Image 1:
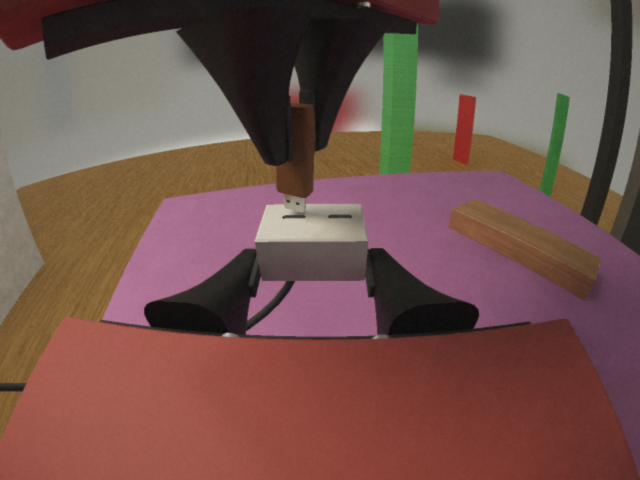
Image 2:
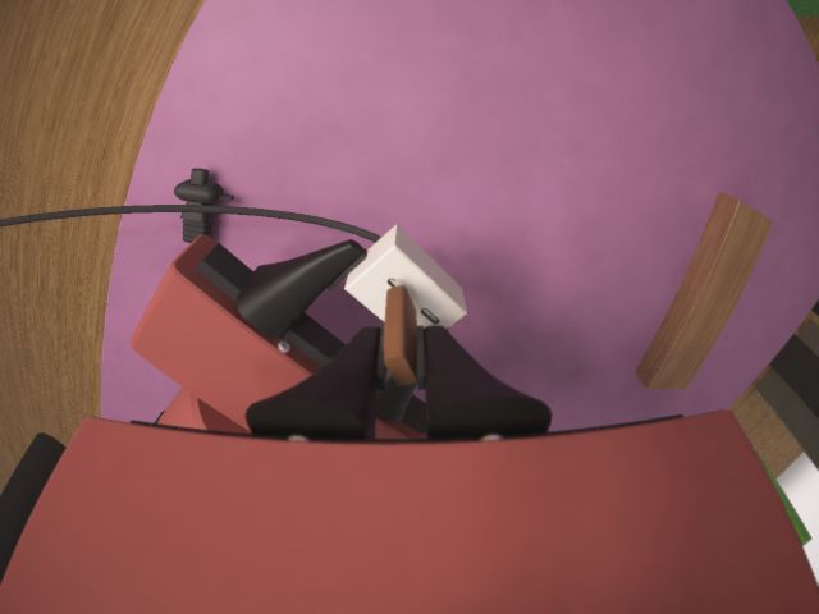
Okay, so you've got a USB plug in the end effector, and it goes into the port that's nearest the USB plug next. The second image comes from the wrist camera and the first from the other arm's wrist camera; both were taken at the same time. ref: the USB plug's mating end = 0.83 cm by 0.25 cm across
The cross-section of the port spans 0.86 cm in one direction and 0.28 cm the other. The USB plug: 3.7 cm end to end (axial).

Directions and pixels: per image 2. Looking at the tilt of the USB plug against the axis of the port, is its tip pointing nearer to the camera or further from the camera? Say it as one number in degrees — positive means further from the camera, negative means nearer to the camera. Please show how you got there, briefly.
Tip at (401, 288)
30 mm back along its center line: (401, 353)
If it were straight, that would be at (399, 348)
The difference has a component of 4.7 px further from the camera
At about 2.88 px/mm, that's 4.7 / 2.88 = 1.6 mm
Its back end leans asin(1.6 / 30) = 3° that way, so its tip points nearer to the camera
Final answer: -3
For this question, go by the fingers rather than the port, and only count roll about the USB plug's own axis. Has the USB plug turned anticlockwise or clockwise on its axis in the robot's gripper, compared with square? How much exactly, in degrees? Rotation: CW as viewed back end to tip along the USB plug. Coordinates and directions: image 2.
anticlockwise, 18°
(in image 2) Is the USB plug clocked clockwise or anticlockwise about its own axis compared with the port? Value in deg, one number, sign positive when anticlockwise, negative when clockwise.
-23
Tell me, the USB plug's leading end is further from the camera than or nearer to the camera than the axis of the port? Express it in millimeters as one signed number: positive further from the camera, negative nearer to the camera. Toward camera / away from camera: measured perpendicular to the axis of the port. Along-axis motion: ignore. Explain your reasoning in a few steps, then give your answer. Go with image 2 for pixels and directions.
Image 2: tip at (401, 288), port at (397, 287)
Image 1: tip at (294, 209), port at (293, 217)
Let g be the gap along the axis, d the offset away from image 2's camera, and s the offset to the right in image 2
s ≈ 1.4 mm
In image 2 it looks 0.2 mm out along the axis: 0.52 g + 0.85 d - 0.01 s = 0.2
In image 1 it looks 2.8 mm out along the axis: 0.86 g - 0.42 d + 0.3 s = 2.8
Solving: g = 2.2 mm, d = -1.1 mm
Final answer: -1.1
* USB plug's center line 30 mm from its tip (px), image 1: (294, 126)
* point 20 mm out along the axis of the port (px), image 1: (290, 163)
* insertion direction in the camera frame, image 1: [0.01, 0.81, 0.59]
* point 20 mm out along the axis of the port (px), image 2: (395, 323)
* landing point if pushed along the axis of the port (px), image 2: (402, 284)
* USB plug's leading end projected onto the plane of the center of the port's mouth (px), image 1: (295, 214)
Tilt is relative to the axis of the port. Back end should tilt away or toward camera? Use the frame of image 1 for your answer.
away
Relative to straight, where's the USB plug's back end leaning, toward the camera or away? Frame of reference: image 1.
It's leaning toward the camera.
